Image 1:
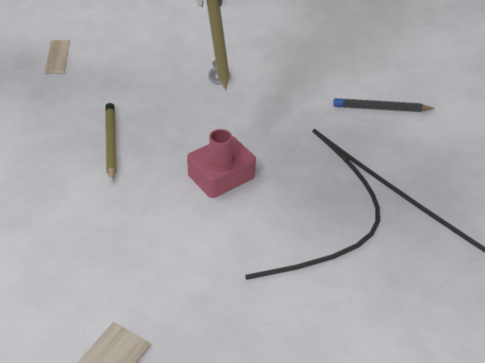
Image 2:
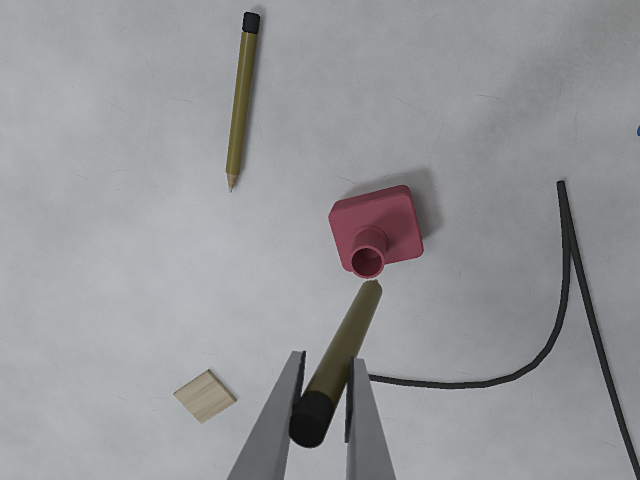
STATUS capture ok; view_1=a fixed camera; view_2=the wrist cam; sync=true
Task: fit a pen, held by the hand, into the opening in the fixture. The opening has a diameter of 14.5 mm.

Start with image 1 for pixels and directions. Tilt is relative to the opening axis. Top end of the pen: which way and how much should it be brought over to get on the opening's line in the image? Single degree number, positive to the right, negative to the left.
8°
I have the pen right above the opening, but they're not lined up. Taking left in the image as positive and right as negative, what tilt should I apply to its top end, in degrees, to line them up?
-8°
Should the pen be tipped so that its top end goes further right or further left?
right
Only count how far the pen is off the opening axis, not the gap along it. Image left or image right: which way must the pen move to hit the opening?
Image left
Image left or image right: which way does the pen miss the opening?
Image right
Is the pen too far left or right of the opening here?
right
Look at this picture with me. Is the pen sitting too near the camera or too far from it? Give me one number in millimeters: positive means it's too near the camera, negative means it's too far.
-8 mm
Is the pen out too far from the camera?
Yes
